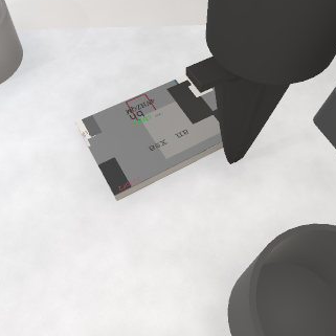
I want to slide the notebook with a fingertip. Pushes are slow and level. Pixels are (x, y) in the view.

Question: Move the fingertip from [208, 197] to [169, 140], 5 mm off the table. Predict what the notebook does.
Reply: It slides along with almost no turn.
